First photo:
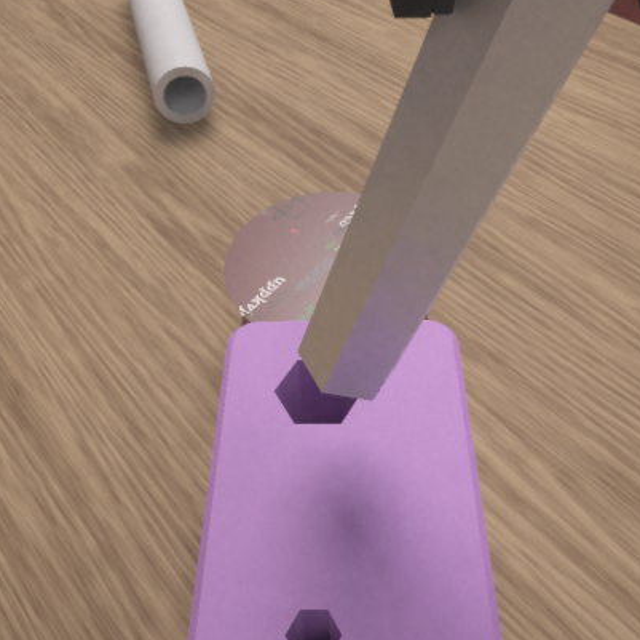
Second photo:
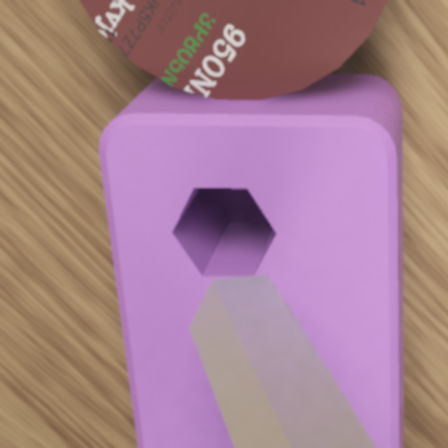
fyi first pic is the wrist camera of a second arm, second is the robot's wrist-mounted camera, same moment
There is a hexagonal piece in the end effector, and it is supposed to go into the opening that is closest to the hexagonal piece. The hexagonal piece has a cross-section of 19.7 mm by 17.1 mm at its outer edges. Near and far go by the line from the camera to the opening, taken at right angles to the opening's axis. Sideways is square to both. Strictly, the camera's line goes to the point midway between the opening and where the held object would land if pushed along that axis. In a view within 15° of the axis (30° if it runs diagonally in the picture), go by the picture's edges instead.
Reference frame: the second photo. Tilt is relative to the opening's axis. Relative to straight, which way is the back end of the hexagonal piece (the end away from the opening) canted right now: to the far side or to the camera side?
Camera side

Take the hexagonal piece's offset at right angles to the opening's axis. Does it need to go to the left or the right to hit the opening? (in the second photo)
left

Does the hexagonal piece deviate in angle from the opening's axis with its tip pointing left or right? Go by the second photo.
Left

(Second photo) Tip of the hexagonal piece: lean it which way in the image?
Right

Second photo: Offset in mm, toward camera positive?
-5.3 mm

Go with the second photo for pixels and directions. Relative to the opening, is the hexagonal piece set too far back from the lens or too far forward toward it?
Too far back from the lens, 5.3 mm.
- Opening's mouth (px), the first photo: (318, 390)
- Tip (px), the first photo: (346, 360)
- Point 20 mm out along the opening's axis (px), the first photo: (315, 335)
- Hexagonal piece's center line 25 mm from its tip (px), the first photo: (391, 271)
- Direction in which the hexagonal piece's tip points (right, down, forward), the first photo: [-0.28, 0.63, 0.72]
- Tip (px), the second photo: (243, 321)
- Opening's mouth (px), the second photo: (224, 233)
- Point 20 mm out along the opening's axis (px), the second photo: (207, 267)
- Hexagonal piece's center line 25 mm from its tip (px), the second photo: (268, 372)
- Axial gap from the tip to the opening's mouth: 23.6 mm
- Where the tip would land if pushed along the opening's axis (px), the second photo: (260, 277)
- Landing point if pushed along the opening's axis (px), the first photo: (347, 424)
